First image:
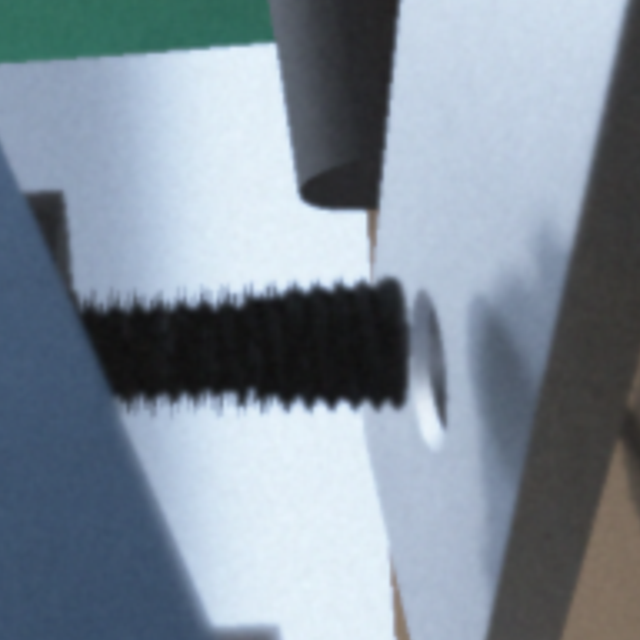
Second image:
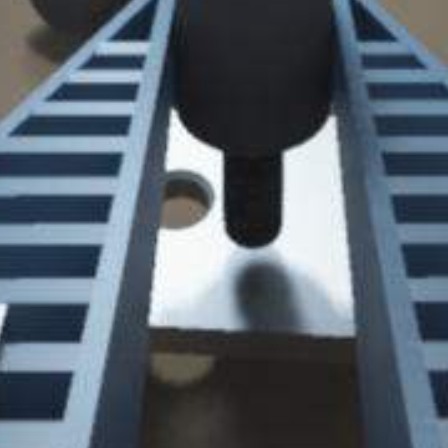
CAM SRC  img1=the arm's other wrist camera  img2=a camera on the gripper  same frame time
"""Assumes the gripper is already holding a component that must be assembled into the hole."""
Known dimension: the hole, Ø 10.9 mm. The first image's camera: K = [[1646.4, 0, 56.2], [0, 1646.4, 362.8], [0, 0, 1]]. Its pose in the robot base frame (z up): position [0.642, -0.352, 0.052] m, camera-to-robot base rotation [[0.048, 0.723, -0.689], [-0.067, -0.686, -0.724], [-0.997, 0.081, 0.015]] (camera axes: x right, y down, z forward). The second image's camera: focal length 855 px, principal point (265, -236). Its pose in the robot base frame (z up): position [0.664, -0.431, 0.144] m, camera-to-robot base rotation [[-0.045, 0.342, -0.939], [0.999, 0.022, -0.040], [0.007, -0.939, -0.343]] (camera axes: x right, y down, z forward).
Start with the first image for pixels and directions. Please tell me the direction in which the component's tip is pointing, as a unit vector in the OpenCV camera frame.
[1.00, -0.04, -0.06]
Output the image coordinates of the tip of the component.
(400, 343)
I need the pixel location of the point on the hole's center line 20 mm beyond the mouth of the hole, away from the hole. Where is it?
(181, 390)
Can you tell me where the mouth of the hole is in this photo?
(428, 370)
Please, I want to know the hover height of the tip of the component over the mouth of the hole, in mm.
5 mm
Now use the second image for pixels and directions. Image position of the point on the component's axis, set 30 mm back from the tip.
(253, 63)
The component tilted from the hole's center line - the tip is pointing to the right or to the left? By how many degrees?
0 degrees
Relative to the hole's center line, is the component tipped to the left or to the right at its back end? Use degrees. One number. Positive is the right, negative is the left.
0
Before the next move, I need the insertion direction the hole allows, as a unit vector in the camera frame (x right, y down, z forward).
[-0.01, 0.94, 0.34]
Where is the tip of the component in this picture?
(252, 225)
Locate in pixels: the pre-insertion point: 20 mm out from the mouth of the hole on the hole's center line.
(173, 104)
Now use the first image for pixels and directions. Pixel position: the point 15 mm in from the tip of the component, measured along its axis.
(188, 351)
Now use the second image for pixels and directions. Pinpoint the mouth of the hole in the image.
(177, 198)
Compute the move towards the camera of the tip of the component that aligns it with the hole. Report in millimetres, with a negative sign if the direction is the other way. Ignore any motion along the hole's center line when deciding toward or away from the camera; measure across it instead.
-11
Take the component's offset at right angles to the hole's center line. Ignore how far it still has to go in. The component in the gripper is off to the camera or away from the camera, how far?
To the camera, 11 mm.
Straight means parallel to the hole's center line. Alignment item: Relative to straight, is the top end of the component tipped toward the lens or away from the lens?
The top end is tipped 4° away from the lens.
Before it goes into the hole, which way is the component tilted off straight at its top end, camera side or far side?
Far side
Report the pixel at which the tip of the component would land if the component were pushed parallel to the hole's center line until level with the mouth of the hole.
(252, 250)
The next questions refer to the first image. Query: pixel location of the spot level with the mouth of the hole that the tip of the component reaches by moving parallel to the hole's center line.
(473, 337)
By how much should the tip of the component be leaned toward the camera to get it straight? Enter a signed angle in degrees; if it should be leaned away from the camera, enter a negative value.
-3°
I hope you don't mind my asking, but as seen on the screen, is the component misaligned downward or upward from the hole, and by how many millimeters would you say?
Upward, 2 mm
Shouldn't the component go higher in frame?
No
